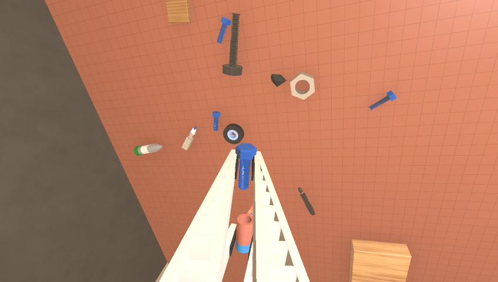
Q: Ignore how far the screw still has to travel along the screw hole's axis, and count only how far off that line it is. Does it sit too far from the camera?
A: Yes.
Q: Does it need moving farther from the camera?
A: No.
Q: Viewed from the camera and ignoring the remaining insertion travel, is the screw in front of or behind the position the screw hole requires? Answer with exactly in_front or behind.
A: behind
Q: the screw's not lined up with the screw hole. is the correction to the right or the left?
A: to the right
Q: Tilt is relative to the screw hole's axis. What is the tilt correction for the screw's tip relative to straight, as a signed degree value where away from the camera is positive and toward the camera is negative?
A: -4°
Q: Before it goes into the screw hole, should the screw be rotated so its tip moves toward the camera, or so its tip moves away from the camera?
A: It should be rotated so its tip moves toward the camera.
